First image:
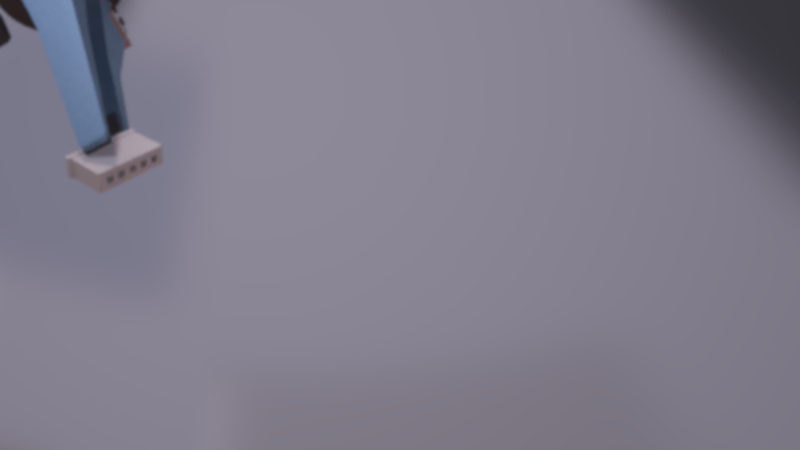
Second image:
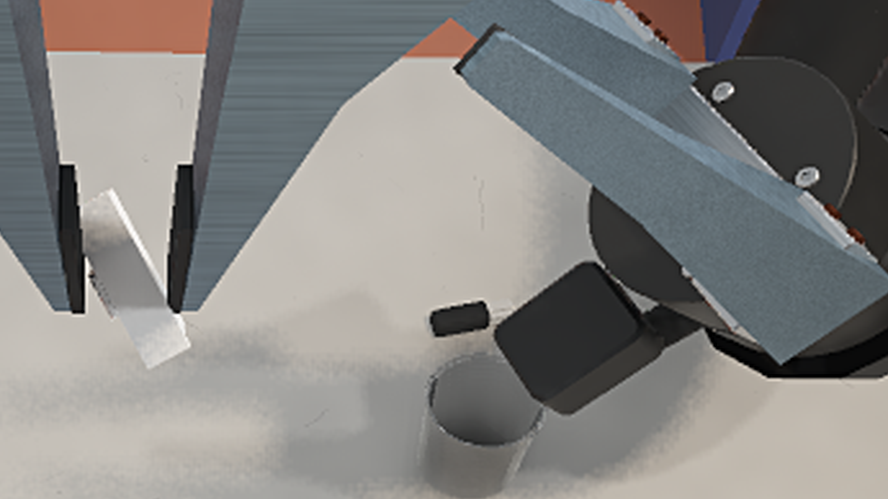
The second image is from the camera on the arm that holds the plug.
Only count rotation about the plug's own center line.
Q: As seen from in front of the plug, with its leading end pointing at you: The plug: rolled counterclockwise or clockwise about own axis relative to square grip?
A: Clockwise
